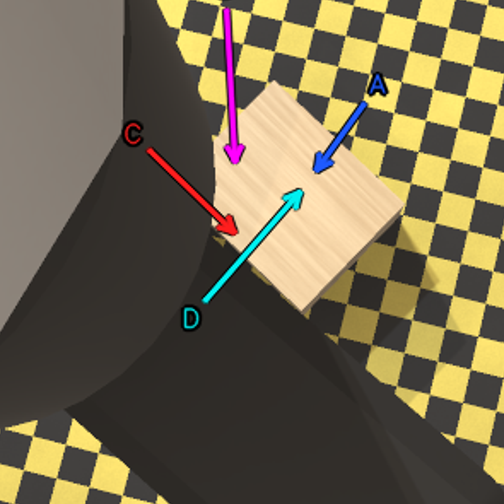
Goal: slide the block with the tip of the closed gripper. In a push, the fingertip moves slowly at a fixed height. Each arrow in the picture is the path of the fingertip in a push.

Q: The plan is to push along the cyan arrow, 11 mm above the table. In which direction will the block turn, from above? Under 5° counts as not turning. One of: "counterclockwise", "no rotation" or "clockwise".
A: no rotation
